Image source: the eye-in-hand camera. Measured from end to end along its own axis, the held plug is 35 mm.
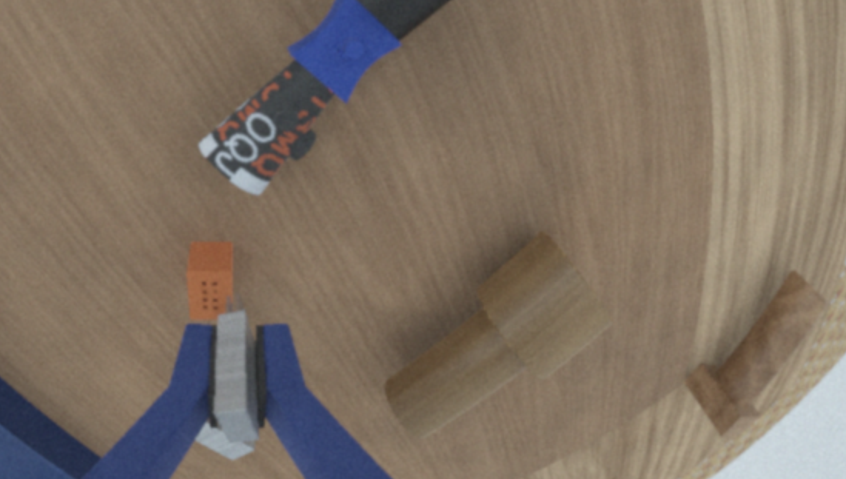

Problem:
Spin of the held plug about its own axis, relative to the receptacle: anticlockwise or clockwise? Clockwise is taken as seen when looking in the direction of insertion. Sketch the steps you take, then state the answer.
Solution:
Across its tip, its midline runs from (230, 308) to (244, 305)
Matched to the receptacle, that would run from (230, 307) to (244, 307)
So it's rolled about 14° anticlockwise
Answer: anticlockwise

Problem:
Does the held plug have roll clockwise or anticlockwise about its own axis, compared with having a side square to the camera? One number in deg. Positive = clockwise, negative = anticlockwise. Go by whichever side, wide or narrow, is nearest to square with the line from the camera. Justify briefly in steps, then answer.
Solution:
Across its tip, its midline runs from (230, 308) to (244, 305)
Square to the camera, that would run from (230, 307) to (244, 307)
So it's rolled about 14° anticlockwise
Answer: -14

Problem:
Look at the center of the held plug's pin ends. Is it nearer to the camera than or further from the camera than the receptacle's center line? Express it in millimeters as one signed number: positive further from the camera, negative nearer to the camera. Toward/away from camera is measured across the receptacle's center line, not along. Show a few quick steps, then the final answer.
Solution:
Tip at (237, 307), receptacle at (210, 296)
Gap along the axis ≈ 1.6 mm
Pushed straight in, it lands at (237, 302)
Its miss has a component of 5.4 px further from the camera
Scale that way ≈ 3.08 px/mm
Offset = 5.4 / 3.08 = 1.8 mm
Answer: +1.8

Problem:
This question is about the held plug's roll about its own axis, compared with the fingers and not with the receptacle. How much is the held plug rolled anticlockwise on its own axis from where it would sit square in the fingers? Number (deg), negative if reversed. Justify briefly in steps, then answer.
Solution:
Across its tip, its midline runs from (230, 308) to (244, 305)
Square in the fingers, that would run from (230, 307) to (244, 307)
So it's rolled about 14° anticlockwise
Answer: +14

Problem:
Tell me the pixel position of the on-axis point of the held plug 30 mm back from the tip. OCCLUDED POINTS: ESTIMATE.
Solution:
(237, 406)

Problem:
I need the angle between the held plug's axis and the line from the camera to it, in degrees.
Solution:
42°

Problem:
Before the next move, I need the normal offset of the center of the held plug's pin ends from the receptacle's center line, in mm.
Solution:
6.9 mm
